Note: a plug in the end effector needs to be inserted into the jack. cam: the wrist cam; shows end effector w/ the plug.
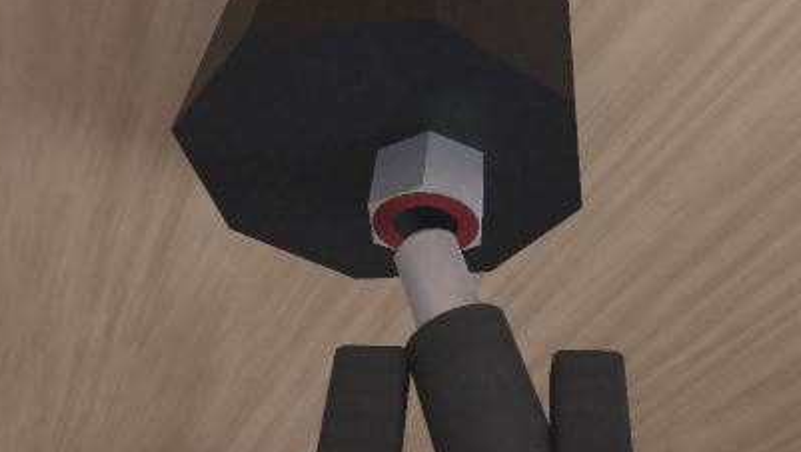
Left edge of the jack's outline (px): (393, 222)
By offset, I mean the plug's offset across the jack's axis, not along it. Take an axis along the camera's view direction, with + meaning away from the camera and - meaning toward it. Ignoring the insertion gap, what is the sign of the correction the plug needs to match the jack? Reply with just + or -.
+
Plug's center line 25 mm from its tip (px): (486, 421)
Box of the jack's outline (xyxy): [393, 205, 458, 244]
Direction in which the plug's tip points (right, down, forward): [-0.38, -0.66, 0.65]
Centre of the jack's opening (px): (425, 225)
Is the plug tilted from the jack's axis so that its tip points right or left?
Left
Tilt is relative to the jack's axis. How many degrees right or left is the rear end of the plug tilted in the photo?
21° right.
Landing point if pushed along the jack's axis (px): (426, 209)
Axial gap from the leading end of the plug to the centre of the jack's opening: 5 mm
